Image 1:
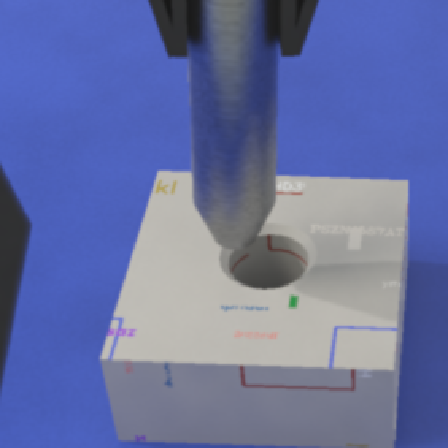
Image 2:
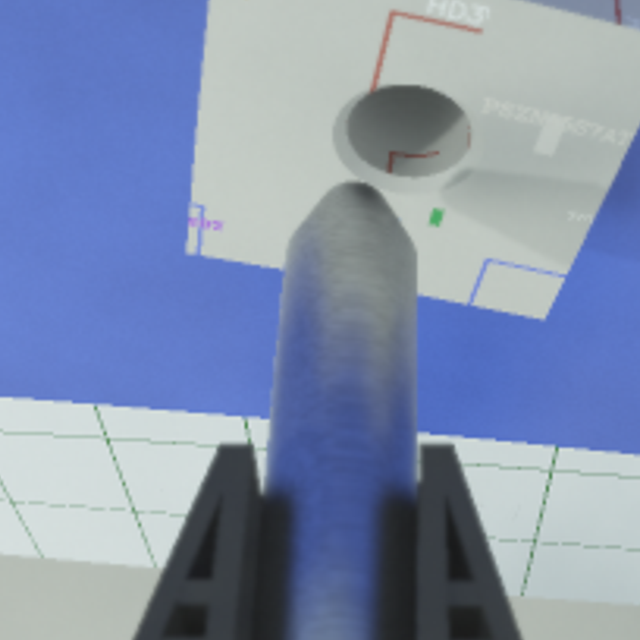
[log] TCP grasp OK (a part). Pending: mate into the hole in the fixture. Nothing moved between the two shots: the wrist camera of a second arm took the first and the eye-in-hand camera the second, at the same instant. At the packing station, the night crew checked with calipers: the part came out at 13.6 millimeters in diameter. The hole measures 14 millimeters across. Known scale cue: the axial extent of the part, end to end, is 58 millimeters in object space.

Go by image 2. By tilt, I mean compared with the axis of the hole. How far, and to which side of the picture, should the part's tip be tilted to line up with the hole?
3.9° to the right
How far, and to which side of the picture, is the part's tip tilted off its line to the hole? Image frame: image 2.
3.9° to the left
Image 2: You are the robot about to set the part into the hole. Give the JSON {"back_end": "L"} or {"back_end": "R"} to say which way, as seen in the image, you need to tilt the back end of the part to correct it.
{"back_end": "L"}
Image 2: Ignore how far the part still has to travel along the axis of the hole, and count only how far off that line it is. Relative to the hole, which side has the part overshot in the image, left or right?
Left
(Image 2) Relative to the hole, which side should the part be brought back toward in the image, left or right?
Right
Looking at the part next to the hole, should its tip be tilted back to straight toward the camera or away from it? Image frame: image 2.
Its tip should be tilted back toward the camera.
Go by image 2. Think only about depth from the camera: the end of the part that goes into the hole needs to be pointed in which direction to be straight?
Toward the camera
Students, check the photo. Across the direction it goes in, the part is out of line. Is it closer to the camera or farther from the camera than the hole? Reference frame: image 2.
Farther
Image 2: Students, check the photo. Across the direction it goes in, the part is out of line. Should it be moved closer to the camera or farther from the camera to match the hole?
Closer
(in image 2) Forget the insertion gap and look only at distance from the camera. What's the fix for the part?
Move it toward the camera.
